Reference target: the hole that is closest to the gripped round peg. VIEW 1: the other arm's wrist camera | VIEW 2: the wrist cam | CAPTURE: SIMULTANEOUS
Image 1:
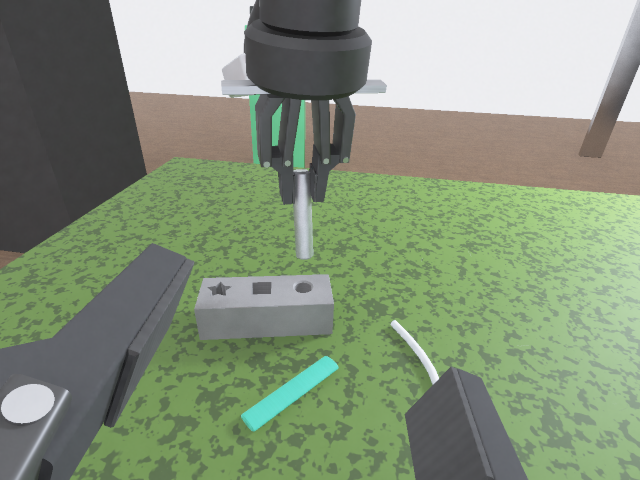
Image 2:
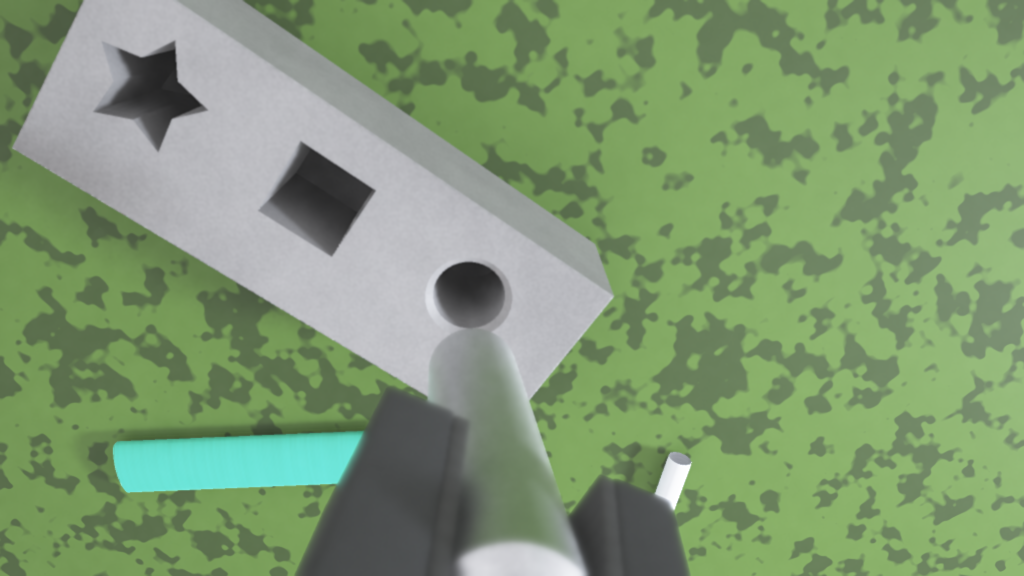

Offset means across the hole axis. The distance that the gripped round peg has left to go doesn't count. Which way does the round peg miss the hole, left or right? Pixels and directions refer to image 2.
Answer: right
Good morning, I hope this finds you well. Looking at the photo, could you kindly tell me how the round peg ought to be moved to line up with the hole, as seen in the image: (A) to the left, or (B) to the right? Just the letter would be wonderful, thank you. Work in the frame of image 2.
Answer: A
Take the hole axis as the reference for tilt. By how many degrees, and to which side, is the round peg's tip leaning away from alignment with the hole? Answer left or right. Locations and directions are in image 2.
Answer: 3 degrees, left
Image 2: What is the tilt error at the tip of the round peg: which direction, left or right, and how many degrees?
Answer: Left, 3°
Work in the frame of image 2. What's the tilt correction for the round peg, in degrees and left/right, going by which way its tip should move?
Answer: 3° right
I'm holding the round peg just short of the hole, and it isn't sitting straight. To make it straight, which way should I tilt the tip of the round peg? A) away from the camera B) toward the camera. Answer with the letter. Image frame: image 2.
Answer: B
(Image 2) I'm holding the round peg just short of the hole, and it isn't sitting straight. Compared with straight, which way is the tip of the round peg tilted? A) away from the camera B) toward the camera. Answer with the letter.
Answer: A
